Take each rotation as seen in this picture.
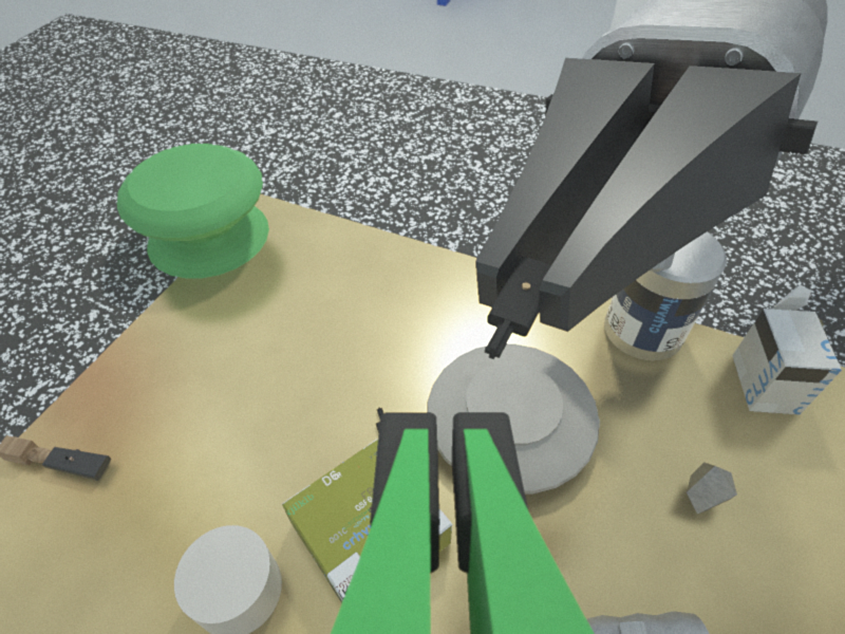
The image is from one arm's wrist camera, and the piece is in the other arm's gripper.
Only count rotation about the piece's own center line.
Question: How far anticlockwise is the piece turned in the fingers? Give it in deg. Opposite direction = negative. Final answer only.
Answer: -10
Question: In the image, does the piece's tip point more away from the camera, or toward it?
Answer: toward
